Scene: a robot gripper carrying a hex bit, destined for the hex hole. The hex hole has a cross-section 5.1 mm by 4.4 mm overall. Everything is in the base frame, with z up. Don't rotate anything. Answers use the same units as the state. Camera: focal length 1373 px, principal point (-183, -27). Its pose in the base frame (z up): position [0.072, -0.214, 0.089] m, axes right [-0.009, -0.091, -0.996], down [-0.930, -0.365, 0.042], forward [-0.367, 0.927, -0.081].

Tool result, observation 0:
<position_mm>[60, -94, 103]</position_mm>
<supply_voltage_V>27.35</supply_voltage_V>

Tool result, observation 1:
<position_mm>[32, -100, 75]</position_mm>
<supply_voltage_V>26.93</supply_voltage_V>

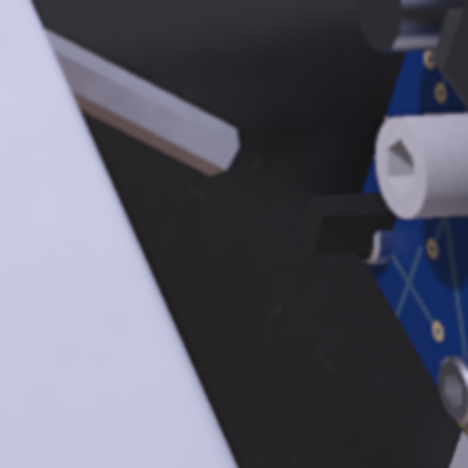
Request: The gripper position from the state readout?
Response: [32, -100, 75]

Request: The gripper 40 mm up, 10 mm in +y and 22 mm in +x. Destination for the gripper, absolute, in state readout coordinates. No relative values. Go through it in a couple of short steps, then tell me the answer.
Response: Now at [32, -100, 75]
Move by [22, 10, 40]
x: 32 + 22 = 54
y: -100 + 10 = -90
z: 75 + 40 = 115
Answer: [54, -90, 115]
